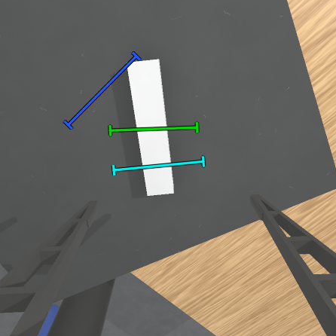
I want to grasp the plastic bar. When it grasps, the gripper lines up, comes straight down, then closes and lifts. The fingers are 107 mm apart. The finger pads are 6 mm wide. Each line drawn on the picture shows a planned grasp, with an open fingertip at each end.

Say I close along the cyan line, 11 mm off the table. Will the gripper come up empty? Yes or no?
No
